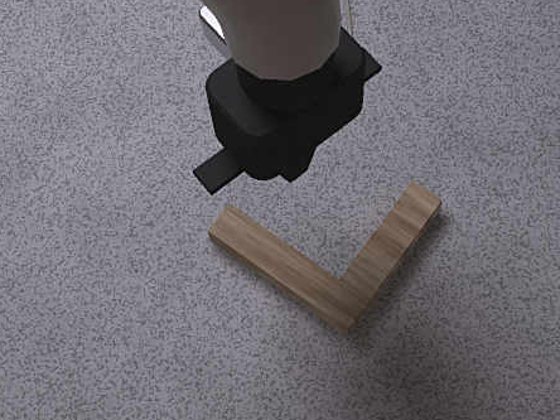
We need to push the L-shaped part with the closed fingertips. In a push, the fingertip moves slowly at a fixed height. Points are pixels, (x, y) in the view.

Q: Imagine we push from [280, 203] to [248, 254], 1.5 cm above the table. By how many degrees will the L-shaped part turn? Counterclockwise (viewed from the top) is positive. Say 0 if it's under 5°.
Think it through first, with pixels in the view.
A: In the view, it goes mostly down.
The center of mass is at [332, 258].
The push's line passes left of the center of mass.
Pushing down, left of the center of mass, turns it counterclockwise.
Answer: 20
